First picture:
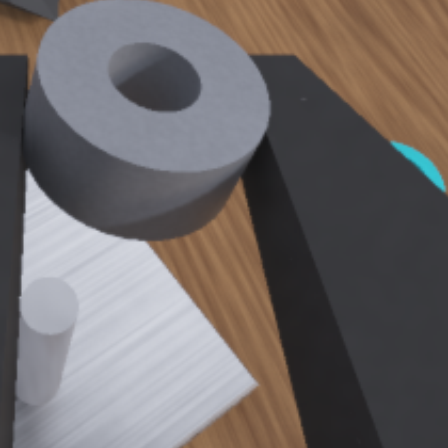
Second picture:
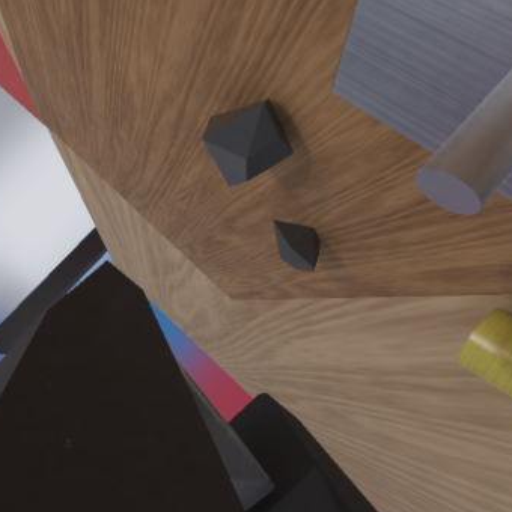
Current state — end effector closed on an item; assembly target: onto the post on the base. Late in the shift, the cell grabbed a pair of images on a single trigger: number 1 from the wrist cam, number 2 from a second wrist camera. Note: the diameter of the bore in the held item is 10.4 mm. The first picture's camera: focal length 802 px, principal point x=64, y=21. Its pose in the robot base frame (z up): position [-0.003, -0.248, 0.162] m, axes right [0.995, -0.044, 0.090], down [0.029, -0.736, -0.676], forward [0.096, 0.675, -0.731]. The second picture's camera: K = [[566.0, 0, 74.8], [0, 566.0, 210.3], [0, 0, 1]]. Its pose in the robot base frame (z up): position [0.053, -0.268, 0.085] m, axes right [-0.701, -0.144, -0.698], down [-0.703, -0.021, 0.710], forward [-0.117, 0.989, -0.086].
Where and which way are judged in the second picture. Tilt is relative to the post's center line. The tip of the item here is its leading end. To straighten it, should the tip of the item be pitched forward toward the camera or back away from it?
The tip should be pitched back away from the camera.
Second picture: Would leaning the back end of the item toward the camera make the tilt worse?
No
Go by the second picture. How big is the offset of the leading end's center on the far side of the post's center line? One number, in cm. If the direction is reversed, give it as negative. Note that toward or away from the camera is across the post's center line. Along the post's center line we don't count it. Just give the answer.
-0.3
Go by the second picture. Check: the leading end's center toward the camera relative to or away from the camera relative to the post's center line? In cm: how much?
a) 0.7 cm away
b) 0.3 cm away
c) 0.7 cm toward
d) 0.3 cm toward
d
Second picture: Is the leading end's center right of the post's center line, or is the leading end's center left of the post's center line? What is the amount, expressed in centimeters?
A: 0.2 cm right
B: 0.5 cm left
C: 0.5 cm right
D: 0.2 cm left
B
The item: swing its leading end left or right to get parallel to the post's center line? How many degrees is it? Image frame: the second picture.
8 degrees left
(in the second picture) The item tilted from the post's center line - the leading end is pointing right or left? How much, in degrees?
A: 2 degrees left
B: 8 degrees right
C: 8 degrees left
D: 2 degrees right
B
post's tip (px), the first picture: x=49, y=304
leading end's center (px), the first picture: x=127, y=147
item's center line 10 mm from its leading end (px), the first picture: x=149, y=89
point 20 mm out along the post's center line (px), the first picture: x=60, y=245
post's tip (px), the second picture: x=446, y=192
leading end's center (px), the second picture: x=207, y=400
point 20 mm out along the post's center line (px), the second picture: x=354, y=293
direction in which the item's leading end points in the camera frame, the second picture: [0.78, -0.63, 0.00]
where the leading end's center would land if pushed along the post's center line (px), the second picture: x=424, y=163
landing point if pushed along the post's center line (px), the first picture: x=85, y=307
